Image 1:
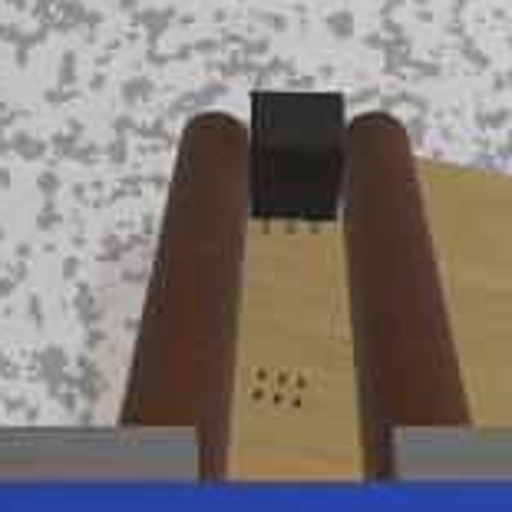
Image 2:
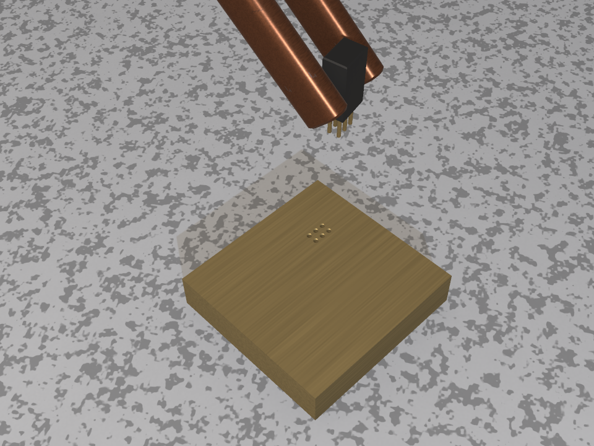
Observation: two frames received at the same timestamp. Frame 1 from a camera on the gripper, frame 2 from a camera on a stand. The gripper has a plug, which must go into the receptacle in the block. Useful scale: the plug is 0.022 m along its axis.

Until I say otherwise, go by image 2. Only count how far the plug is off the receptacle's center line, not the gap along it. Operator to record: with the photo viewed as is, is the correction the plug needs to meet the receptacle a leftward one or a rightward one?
Leftward
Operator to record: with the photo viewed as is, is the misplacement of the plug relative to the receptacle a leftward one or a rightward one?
Rightward
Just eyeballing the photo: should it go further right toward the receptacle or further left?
It should go further left.
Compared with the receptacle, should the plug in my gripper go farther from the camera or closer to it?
It should go farther from the camera.
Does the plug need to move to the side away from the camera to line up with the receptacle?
Yes
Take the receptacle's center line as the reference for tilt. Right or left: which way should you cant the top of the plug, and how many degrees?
Left, 2 degrees
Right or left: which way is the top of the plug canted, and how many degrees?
Right, 2 degrees
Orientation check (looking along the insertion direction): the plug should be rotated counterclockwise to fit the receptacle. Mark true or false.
False
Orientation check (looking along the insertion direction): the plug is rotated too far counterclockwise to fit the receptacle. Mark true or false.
True
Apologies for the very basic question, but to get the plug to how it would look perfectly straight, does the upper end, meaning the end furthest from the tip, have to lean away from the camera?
Yes
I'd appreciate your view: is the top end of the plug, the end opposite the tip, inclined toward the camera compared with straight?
Yes
